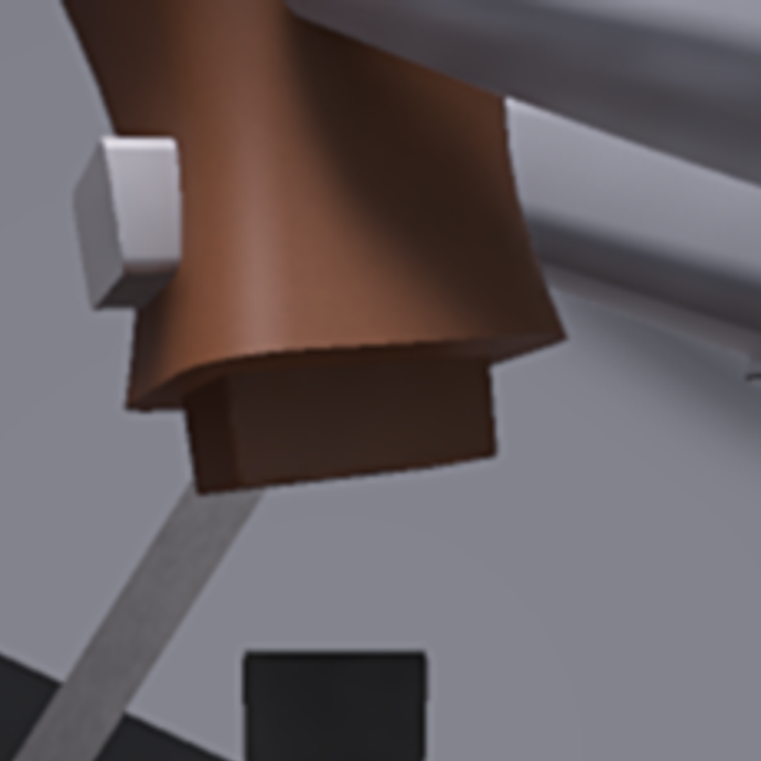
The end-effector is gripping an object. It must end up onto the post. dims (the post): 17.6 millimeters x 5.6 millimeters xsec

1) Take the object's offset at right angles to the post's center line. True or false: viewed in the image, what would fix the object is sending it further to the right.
False

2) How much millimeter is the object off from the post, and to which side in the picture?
1.0 mm to the right

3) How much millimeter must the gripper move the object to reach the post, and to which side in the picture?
1.0 mm to the left

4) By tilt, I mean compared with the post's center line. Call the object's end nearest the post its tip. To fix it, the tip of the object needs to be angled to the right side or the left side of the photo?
It needs to be angled to the left side.

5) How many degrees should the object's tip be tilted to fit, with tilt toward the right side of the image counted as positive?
-7.1°

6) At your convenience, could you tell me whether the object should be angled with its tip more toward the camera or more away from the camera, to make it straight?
Away

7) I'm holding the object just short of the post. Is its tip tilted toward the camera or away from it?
Toward the camera.
